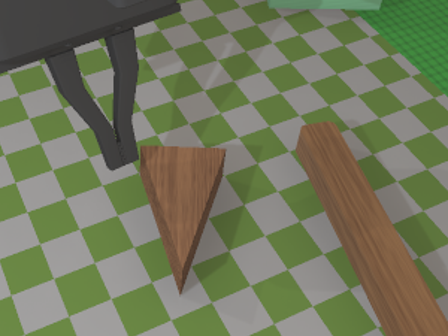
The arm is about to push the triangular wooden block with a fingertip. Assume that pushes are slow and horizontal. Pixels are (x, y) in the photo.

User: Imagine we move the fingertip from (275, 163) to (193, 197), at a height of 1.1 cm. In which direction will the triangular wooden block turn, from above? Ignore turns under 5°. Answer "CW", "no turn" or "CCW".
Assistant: CCW
